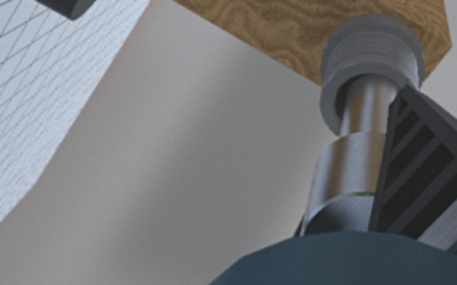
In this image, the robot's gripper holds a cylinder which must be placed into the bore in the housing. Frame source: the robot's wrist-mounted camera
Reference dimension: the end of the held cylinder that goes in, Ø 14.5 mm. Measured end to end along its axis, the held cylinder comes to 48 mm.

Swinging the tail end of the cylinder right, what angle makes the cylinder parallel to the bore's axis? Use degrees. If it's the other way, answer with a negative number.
0
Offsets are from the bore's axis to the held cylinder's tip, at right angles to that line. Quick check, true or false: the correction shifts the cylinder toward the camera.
False
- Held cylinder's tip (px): x=375, y=99
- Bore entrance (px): x=369, y=106
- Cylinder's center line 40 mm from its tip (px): x=366, y=211
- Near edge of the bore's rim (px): x=372, y=75
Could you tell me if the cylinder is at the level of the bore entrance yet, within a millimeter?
Yes
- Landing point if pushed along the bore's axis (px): x=375, y=99
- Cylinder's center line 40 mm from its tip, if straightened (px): x=366, y=211
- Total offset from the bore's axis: 2 mm
